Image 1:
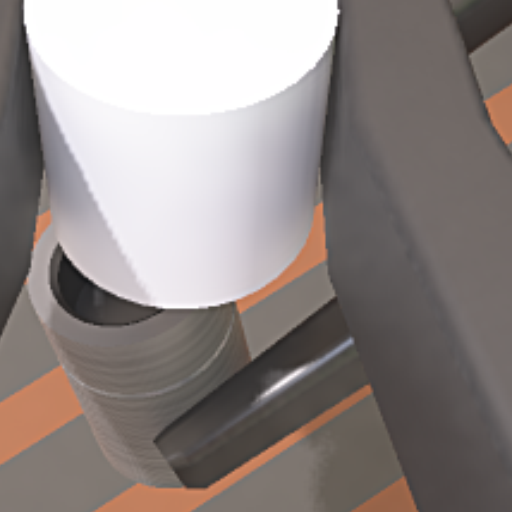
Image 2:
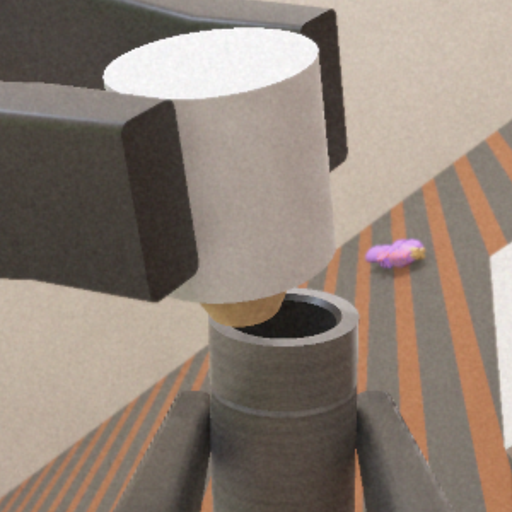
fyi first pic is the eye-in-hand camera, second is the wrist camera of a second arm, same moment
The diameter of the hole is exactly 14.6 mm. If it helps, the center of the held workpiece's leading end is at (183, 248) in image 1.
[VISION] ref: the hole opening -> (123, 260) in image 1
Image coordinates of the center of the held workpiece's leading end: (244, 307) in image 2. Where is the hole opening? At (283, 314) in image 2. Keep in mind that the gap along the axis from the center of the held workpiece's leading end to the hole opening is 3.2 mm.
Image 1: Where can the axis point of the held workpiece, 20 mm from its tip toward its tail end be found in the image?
(182, 117)
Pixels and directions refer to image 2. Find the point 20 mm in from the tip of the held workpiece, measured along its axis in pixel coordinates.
(225, 170)
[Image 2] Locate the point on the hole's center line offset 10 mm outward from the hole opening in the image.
(283, 246)
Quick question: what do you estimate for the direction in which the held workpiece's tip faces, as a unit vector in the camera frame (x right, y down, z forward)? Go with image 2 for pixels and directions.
[0.10, 0.89, 0.44]
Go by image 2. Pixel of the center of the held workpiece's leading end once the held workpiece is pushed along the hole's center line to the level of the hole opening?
(245, 329)
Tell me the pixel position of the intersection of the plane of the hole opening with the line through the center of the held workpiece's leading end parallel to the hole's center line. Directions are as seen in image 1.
(188, 266)
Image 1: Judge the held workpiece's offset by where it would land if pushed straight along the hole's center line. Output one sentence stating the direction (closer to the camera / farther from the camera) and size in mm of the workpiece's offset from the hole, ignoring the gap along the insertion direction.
The workpiece is 3.5 mm closer to the camera.
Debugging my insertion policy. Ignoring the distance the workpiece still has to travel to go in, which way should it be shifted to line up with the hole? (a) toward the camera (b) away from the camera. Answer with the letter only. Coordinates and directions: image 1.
b
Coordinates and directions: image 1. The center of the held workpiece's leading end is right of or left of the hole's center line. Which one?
right
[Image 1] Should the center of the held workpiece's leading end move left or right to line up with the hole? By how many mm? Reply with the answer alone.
6.3 mm left
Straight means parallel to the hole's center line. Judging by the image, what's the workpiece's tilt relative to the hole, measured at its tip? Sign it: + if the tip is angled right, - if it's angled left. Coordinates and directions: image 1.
-10°
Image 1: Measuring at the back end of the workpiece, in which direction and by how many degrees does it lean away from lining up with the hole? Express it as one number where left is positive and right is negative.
-10°
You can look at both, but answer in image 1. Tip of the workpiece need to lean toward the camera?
Yes
